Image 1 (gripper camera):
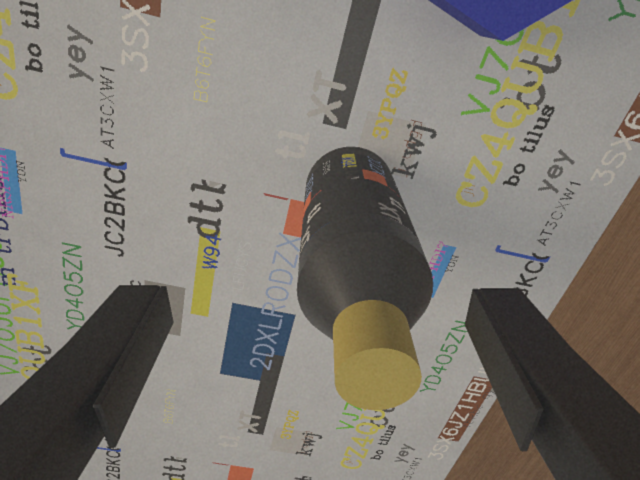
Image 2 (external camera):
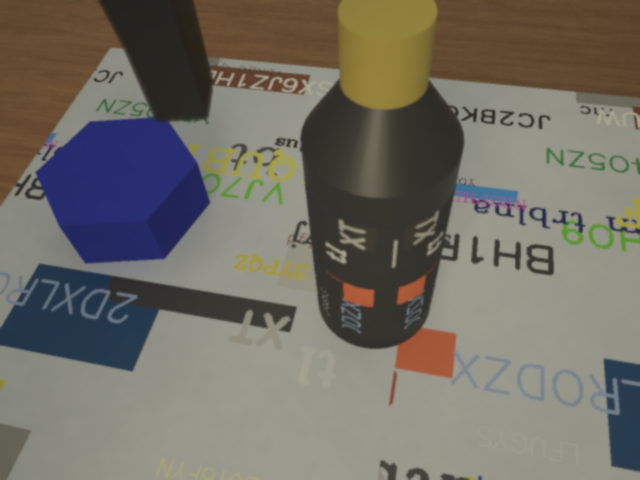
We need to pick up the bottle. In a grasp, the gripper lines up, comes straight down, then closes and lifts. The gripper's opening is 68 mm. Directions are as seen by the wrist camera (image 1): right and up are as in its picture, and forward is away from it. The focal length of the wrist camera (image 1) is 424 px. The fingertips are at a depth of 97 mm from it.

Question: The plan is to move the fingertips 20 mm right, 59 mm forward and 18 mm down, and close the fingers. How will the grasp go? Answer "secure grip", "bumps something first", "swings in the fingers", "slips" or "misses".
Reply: secure grip
